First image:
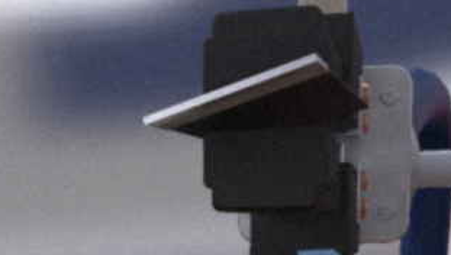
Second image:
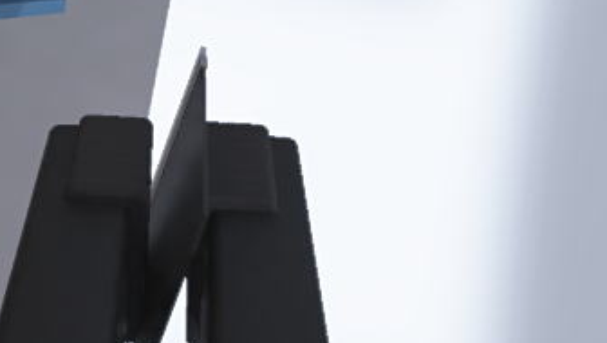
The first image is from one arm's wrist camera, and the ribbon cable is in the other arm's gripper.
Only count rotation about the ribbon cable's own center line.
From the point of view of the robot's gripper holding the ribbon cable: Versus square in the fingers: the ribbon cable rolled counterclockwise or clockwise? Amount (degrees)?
clockwise, 16°
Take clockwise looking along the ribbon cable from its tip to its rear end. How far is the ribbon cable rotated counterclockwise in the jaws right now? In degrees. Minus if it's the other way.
16
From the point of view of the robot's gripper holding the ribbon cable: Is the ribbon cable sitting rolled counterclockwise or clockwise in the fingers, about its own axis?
clockwise
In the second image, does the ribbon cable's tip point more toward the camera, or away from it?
away
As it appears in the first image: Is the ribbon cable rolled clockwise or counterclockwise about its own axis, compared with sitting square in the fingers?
counterclockwise
